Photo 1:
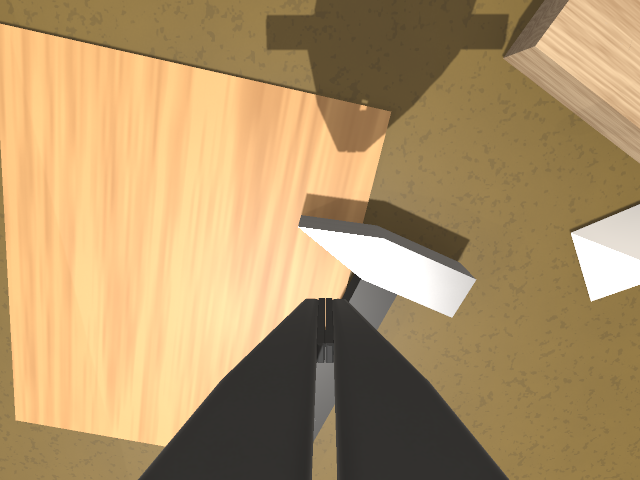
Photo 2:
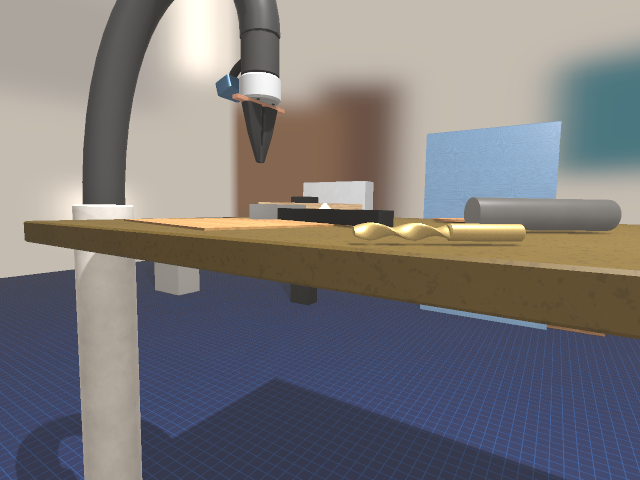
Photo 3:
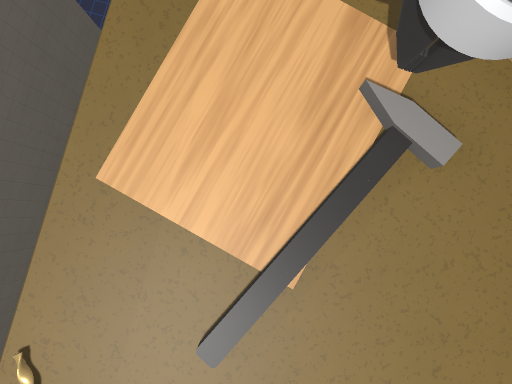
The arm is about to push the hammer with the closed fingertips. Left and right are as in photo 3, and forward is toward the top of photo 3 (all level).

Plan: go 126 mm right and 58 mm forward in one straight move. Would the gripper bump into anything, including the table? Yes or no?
No
